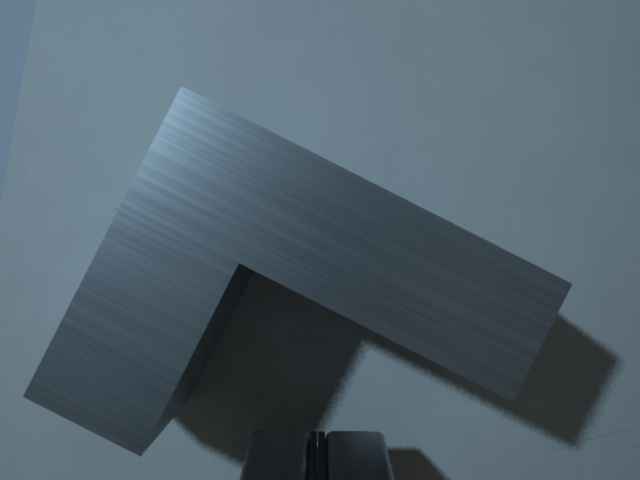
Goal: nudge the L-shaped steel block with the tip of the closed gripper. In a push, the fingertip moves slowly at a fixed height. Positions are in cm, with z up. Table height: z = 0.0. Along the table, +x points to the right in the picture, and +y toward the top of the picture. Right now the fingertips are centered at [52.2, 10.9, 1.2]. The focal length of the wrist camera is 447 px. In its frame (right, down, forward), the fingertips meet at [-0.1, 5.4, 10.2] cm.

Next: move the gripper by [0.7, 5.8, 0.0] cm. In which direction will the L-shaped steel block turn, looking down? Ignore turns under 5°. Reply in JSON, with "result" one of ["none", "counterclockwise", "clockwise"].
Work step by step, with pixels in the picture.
The push goes from [317, 477] to [348, 223].
In the picture, it goes mostly up.
The center of mass is at [282, 267].
The push's line passes right of the center of mass.
Pushing up, right of the center of mass, turns it counterclockwise.
Answer: {"result": "counterclockwise"}
